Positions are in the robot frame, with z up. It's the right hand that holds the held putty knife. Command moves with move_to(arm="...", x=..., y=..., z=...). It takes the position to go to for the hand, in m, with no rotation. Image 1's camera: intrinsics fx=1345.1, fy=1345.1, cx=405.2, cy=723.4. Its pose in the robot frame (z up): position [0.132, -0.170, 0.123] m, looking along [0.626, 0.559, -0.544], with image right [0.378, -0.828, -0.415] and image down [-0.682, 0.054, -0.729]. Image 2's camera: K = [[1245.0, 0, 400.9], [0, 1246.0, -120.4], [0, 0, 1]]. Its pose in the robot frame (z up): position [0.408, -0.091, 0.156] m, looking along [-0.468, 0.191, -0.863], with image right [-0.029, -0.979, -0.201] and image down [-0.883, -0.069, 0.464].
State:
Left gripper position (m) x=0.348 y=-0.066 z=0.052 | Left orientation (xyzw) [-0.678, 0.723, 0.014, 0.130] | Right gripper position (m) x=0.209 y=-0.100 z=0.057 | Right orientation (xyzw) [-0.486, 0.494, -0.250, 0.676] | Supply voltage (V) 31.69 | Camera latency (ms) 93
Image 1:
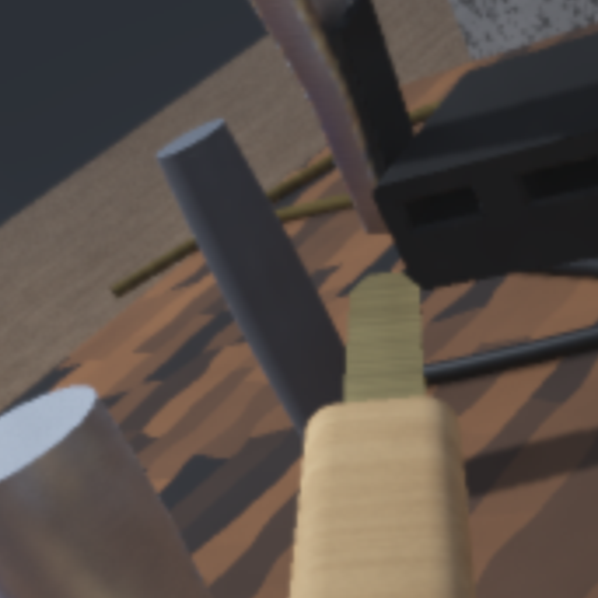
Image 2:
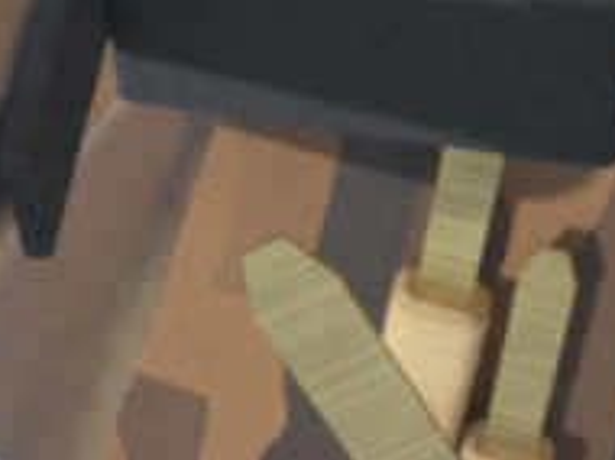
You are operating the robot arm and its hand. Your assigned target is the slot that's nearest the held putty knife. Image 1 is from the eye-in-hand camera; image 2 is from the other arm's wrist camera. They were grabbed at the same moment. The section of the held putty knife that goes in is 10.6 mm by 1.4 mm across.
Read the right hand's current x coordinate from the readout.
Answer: 0.209 m
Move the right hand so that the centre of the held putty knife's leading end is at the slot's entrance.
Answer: move_to(arm="right", x=0.232, y=-0.100, z=0.057)
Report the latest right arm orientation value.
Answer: [-0.486, 0.494, -0.250, 0.676]
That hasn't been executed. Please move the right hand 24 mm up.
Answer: move_to(arm="right", x=0.209, y=-0.100, z=0.081)
